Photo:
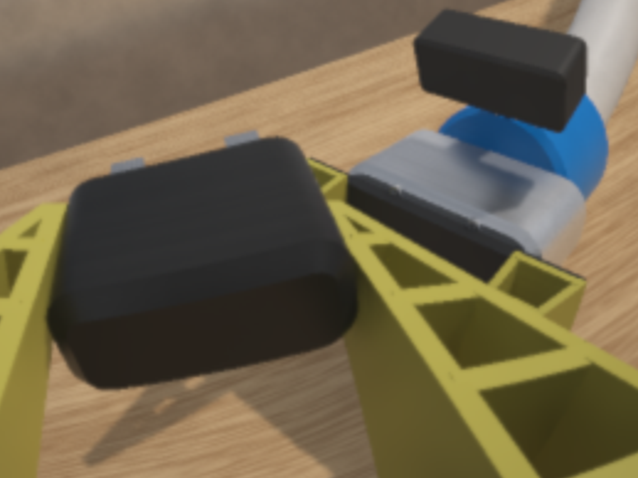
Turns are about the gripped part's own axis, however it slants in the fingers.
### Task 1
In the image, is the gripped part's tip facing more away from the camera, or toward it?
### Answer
Away

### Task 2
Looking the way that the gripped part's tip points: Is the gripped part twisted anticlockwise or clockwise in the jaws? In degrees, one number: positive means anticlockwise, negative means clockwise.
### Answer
+15
